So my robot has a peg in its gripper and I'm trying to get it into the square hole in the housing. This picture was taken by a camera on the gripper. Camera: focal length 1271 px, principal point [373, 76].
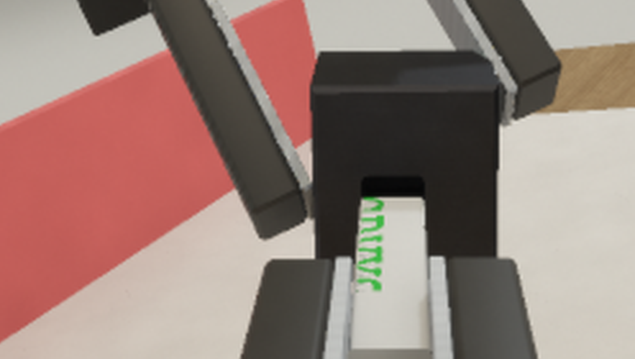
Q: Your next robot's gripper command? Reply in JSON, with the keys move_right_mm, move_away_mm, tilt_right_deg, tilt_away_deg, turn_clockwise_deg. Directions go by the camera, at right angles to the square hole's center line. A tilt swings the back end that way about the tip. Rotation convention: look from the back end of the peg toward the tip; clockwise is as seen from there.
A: {"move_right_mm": 0.0, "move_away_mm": 0.0, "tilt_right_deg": 0, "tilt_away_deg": 0, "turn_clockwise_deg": 0}
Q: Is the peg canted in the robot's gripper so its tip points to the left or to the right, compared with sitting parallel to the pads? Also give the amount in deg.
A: 0°
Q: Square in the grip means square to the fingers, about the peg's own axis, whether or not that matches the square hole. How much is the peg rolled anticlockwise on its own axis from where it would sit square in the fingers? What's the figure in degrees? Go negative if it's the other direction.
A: 0
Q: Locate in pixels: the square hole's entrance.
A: [393, 206]
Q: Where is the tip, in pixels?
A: [392, 227]
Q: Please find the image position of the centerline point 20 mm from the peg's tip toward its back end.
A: [391, 281]
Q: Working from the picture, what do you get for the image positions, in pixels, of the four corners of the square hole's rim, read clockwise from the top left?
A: [360, 176], [424, 175], [424, 235], [362, 236]
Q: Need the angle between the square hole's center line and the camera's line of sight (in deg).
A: 20
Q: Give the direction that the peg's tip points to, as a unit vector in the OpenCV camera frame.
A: [0.02, -0.25, 0.97]
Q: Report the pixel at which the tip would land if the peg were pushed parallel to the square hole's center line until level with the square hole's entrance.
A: [393, 206]
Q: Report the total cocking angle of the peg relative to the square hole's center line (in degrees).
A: 0
